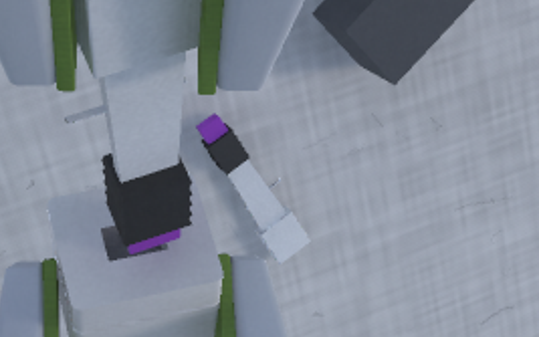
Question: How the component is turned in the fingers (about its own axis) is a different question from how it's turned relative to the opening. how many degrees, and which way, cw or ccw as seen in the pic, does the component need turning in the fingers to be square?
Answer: 21° cw
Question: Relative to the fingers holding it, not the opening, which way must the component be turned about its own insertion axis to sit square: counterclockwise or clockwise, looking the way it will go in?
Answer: Clockwise
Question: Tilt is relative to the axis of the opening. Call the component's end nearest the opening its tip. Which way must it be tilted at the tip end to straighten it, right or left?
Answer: left
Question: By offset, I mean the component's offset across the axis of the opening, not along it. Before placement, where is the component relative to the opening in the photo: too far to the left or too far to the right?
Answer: It's too far to the right.
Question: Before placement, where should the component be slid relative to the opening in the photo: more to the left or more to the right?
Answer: It should be slid more to the left.
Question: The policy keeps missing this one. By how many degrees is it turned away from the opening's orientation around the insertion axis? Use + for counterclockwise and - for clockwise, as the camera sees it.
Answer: 7°
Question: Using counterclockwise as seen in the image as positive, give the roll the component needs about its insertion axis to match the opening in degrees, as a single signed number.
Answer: -7
